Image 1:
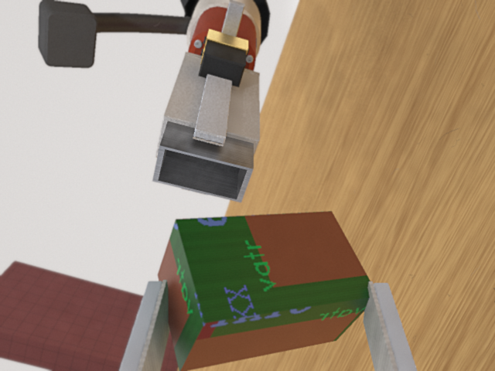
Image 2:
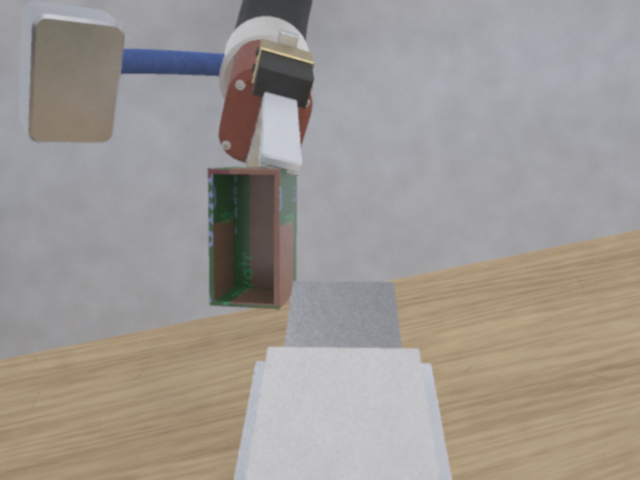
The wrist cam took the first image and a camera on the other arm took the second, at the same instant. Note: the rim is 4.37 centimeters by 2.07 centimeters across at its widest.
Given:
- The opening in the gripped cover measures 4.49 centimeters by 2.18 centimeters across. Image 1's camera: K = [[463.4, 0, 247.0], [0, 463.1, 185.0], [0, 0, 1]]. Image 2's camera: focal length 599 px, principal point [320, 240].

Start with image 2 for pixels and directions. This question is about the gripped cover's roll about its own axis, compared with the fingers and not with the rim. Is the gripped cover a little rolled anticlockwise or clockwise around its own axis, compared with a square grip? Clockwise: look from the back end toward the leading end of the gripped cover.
clockwise

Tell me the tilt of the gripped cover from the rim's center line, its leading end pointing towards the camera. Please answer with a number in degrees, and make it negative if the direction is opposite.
21.0

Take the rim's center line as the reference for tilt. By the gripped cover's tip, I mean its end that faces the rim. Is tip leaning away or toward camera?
toward

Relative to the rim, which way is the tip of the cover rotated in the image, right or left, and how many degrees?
Left, 11.0 degrees

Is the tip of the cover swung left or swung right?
It's swung left.

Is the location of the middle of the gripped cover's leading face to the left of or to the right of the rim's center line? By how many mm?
31.8 mm left

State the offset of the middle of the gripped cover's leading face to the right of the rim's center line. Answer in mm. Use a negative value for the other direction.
-31.8

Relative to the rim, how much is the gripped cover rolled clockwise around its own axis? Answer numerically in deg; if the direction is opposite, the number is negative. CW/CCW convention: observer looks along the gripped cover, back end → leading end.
0.6

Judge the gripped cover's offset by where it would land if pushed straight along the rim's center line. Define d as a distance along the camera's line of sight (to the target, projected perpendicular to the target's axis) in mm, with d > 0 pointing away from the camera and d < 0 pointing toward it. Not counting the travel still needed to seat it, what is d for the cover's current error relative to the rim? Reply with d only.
18.6
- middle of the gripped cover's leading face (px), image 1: [245, 241]
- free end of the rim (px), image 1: [202, 175]
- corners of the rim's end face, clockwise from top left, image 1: [159, 145], [253, 169], [241, 202], [152, 181]
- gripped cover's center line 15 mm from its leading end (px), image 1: [262, 285]
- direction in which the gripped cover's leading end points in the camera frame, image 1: [-0.31, -0.73, 0.61]
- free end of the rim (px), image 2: [342, 362]
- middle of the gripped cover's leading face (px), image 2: [243, 239]
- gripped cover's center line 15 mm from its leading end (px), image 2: [255, 233]
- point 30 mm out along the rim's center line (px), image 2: [343, 285]
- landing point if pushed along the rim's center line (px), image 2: [196, 401]
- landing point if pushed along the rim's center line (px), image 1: [249, 119]

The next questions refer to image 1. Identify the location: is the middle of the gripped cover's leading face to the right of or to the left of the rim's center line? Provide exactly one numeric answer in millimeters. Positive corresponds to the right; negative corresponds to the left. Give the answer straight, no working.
18.2
